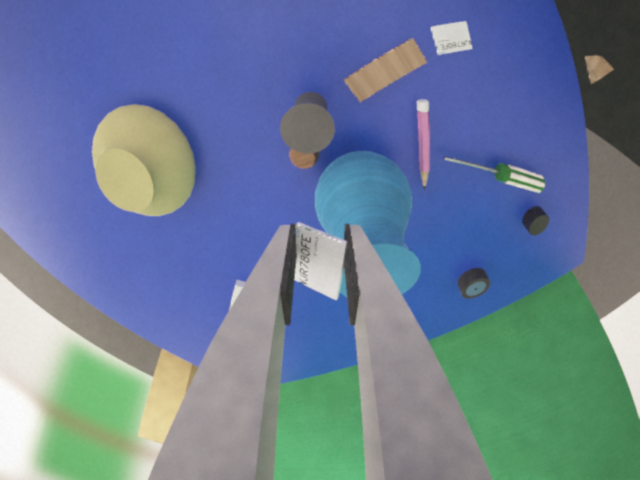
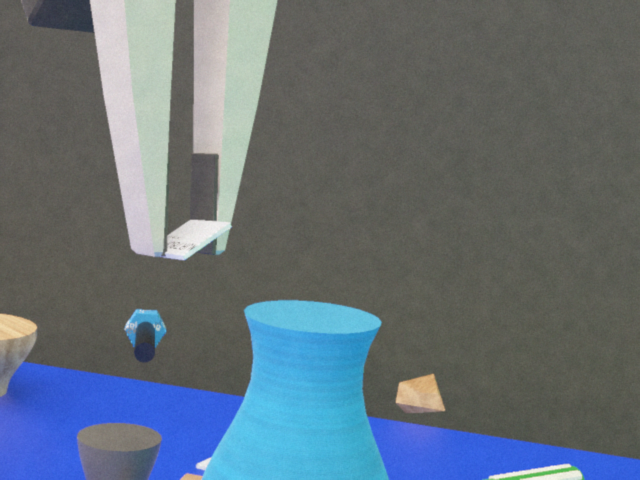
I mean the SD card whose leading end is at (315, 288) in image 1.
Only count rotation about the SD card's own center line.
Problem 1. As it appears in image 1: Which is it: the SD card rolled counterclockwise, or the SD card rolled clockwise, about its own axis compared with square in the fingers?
clockwise

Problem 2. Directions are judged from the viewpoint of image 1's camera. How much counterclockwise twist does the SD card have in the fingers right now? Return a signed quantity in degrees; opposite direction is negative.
-31.1

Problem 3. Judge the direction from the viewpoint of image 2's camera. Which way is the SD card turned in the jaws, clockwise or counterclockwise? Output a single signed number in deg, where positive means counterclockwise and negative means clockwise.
31.1

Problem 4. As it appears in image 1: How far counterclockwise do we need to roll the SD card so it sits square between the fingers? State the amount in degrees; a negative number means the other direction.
31.1
